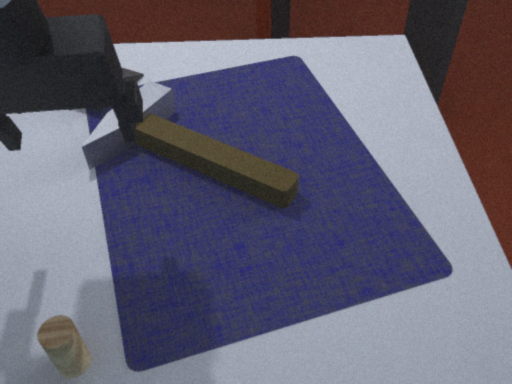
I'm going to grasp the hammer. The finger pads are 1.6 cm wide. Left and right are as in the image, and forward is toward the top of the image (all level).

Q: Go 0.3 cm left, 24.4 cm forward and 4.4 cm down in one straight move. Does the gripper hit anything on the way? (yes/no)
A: no
